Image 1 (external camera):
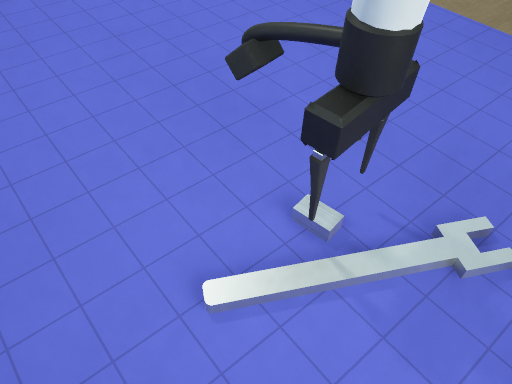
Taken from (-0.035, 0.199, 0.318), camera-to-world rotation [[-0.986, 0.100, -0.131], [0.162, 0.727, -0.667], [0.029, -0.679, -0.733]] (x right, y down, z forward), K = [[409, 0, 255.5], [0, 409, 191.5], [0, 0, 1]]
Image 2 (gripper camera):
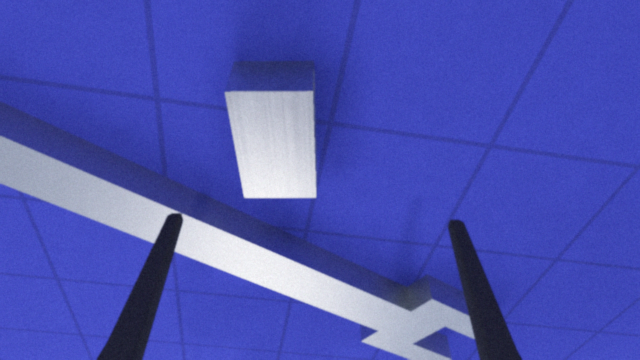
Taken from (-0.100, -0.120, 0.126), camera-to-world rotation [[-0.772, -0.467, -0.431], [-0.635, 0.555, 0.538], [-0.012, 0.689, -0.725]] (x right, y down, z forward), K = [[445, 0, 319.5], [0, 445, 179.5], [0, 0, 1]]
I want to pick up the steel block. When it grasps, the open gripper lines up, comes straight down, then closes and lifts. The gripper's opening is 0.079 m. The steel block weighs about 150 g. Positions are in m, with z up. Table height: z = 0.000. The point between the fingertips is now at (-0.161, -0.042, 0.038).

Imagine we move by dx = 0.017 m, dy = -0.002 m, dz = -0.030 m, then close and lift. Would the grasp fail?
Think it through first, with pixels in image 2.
Open fingertips: (159, 124) and (400, 130)
Their height above the table: 0.009 m
Way in: clear.
The fingers overlap it by 0.009 m from their tips.
Width at the pads: 0.024 m
Once gripped, the pads press on it head-on.
Weight: about 150 g
Center of mass: (277, 133), 0.003 m horizontally from the middle of where it's gripped
The pads can hold that.
Answer: No

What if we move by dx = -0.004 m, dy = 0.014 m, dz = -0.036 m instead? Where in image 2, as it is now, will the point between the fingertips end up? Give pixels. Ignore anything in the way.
(304, 171)

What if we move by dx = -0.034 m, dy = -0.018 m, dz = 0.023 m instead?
(453, 305)

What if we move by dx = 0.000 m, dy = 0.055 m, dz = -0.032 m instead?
(234, 228)
